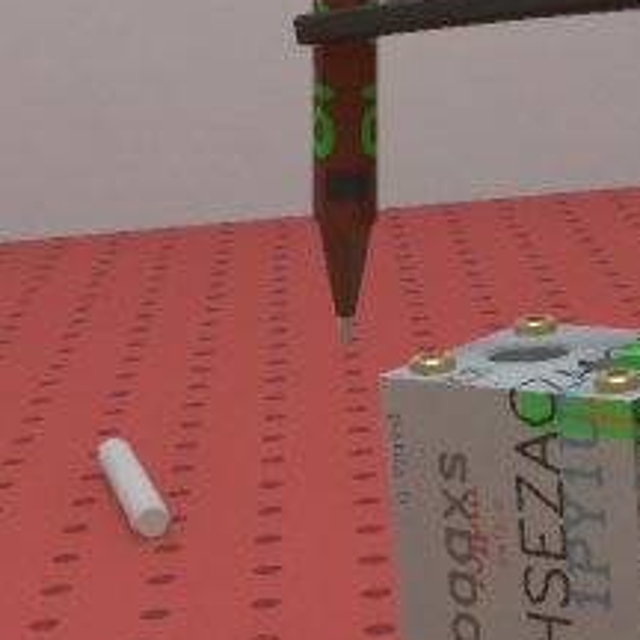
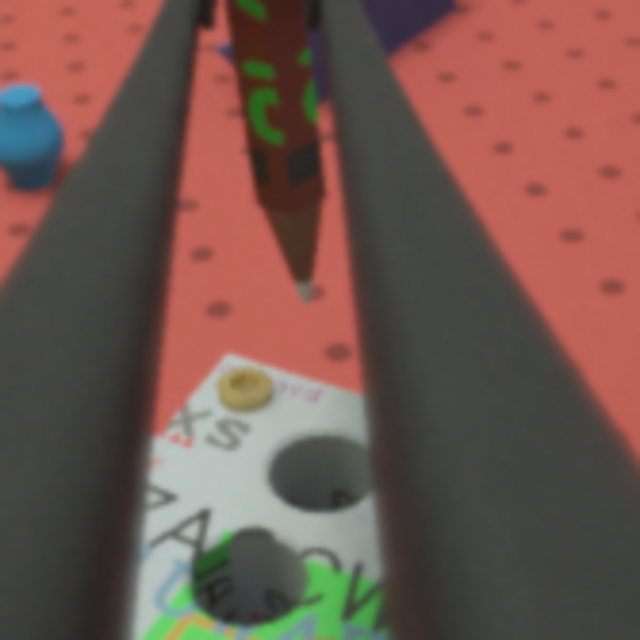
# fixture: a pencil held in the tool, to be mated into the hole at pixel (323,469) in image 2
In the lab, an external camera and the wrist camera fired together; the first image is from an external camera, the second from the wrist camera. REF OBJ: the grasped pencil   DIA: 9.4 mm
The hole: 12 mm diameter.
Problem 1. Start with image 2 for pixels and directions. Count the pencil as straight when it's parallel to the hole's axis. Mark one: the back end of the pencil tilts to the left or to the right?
left
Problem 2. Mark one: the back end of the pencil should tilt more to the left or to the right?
right
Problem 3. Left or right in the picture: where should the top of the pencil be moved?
Right
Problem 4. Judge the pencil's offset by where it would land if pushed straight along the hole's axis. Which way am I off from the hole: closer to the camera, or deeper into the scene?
Deeper into the scene.
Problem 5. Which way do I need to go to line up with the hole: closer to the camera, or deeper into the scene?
Closer to the camera.
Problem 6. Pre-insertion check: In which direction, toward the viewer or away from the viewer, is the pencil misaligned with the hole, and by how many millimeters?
Away from the viewer, 26.5 mm
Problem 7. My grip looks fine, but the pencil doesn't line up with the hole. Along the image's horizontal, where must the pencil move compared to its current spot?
To the right of it.
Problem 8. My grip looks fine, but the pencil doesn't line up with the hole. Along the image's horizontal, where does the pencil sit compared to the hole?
To the left of it.
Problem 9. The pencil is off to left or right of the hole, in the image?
Left
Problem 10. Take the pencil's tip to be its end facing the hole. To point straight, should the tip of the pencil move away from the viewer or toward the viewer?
toward
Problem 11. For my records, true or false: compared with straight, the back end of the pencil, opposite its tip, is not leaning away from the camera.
True
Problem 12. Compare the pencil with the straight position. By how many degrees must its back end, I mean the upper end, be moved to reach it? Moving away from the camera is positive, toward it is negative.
+6°
